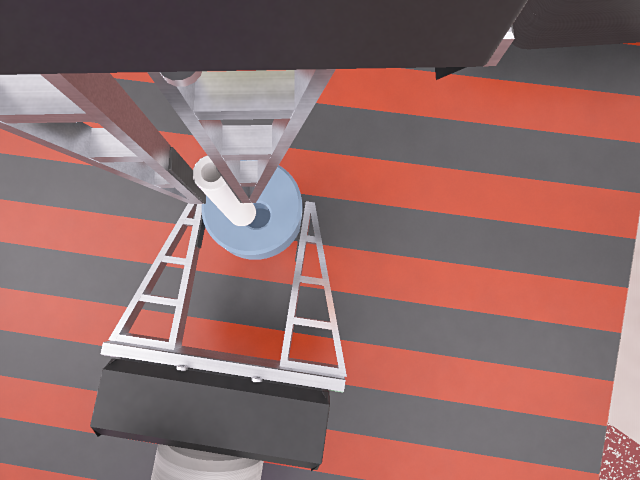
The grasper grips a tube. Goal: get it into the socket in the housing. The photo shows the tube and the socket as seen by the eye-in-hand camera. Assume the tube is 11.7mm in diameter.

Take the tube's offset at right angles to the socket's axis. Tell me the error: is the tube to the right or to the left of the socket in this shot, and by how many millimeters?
To the left, 2.3 millimeters
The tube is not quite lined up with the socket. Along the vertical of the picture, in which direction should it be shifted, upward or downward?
Upward
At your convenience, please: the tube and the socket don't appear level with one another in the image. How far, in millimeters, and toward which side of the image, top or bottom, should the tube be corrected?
Toward the top, 5.2 mm
